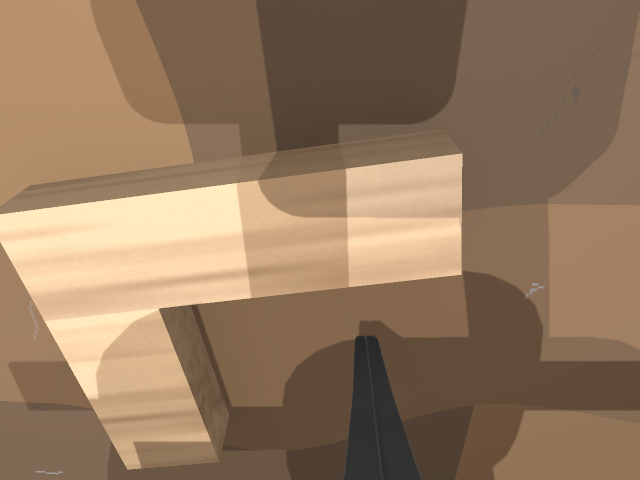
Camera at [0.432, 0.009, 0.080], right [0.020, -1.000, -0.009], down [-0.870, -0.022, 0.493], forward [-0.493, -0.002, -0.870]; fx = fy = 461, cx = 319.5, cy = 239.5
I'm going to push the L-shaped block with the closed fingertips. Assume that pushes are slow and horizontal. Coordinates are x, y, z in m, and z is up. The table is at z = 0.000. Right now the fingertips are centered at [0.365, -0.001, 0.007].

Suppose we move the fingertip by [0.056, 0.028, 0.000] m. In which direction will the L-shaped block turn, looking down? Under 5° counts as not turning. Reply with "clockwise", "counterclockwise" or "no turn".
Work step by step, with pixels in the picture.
The push goes from [365, 346] to [205, 66].
In the picture, it goes mostly up.
The center of mass is at [201, 289].
The push's line passes right of the center of mass.
Pushing up, right of the center of mass, turns it counterclockwise.
Answer: counterclockwise

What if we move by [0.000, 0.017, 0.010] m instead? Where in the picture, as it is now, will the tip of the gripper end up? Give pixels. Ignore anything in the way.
[280, 382]

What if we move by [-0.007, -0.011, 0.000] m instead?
[413, 371]

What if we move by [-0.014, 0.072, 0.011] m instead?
[17, 426]
